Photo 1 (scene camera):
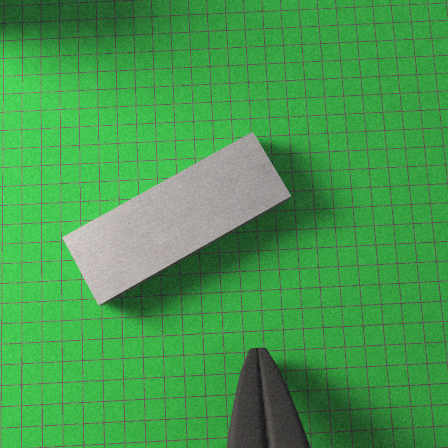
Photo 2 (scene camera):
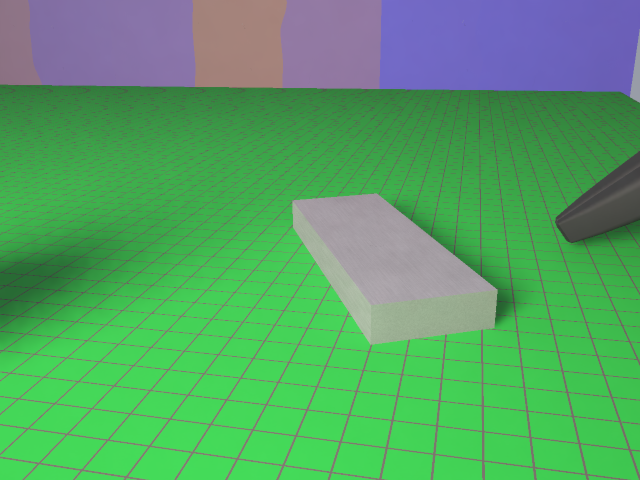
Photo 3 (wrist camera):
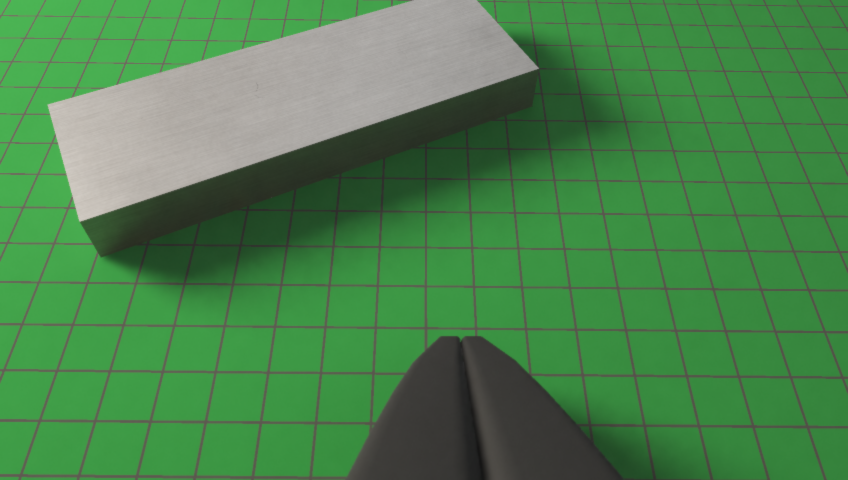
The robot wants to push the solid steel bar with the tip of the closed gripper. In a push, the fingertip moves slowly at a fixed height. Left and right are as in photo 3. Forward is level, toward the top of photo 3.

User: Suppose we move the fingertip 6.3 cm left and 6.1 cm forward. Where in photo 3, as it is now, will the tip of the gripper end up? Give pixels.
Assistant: [217, 150]

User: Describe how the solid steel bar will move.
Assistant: It slides, and turns clockwise by about 15° (seen from above).
